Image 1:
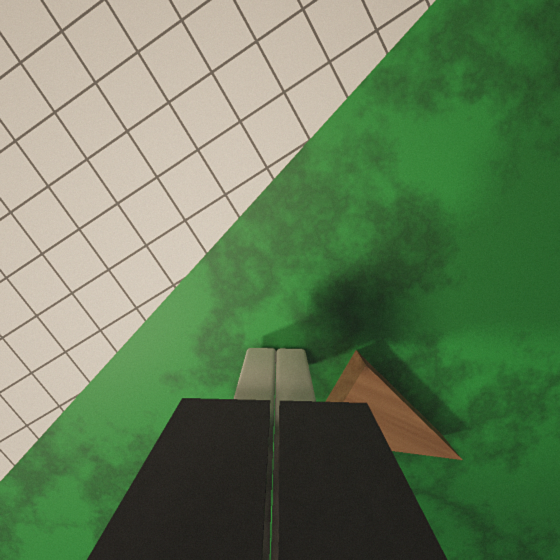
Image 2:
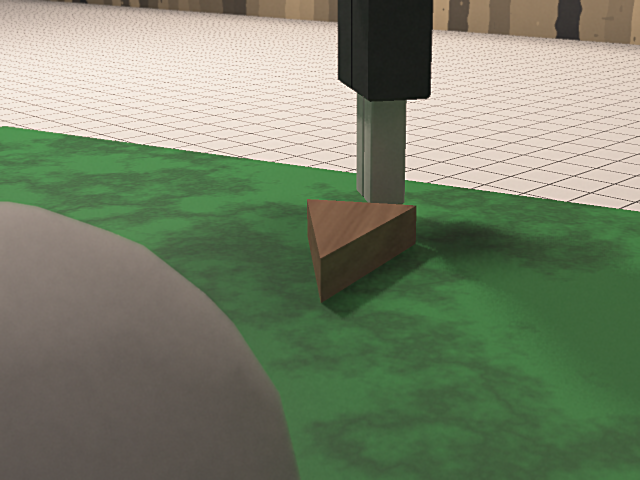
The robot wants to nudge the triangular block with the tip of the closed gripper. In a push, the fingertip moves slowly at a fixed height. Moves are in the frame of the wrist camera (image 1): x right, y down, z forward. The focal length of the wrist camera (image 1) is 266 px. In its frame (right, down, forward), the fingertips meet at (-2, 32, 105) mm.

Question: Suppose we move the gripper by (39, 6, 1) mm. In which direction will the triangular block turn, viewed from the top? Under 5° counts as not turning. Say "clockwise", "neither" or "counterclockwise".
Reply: clockwise
